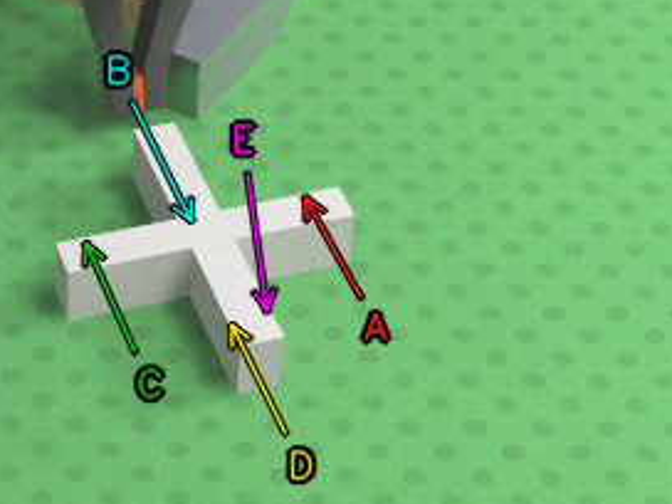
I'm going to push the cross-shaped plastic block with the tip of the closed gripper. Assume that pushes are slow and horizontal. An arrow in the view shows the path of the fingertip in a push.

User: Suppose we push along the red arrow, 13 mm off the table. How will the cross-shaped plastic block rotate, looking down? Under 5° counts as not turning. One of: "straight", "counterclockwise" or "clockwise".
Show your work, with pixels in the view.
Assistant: The push goes from [361, 297] to [305, 198].
In the view, it goes mostly up.
The center of mass is at [204, 253].
The push's line passes right of the center of mass.
Pushing up, right of the center of mass, turns it counterclockwise.
Answer: counterclockwise
